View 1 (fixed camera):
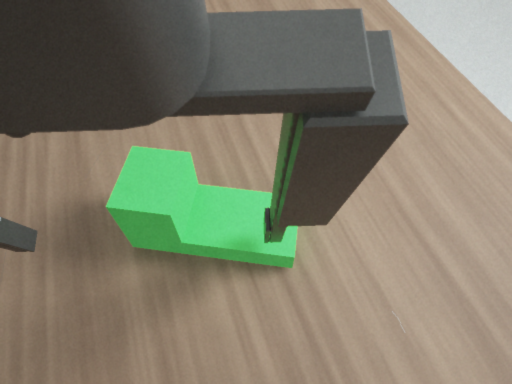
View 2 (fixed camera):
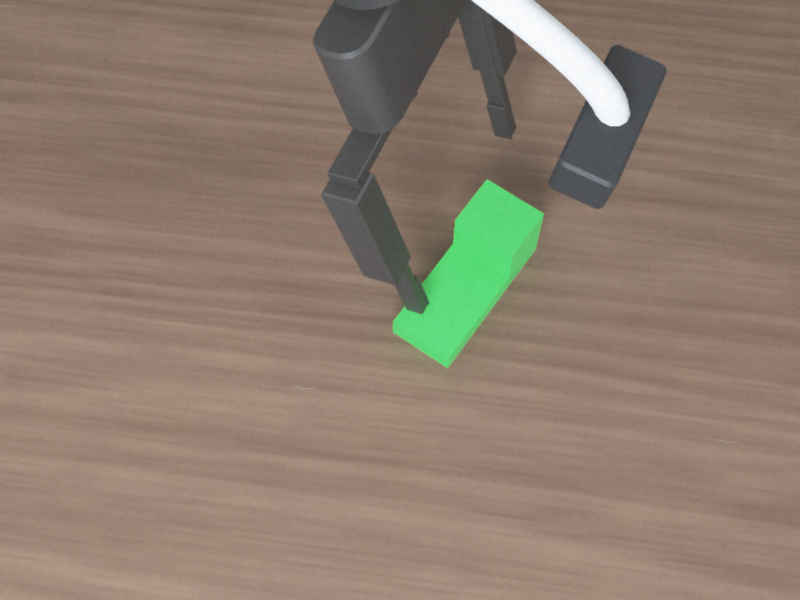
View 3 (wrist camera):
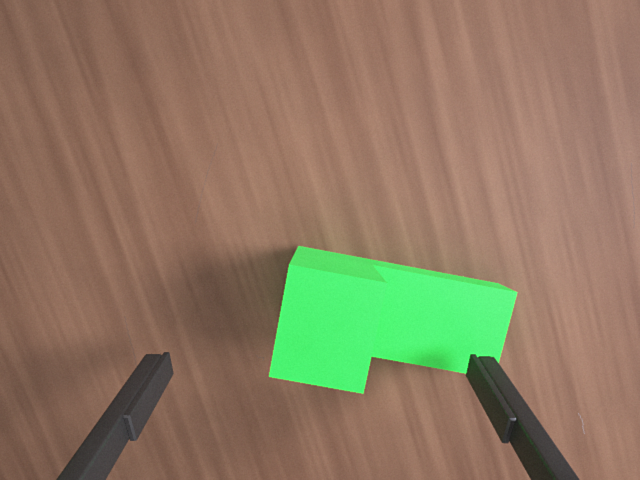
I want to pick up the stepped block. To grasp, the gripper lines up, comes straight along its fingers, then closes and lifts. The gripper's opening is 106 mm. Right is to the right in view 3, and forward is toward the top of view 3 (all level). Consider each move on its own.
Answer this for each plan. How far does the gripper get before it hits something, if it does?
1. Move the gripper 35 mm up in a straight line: All the way
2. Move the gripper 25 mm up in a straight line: All the way
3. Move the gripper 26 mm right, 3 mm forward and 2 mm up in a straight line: All the way
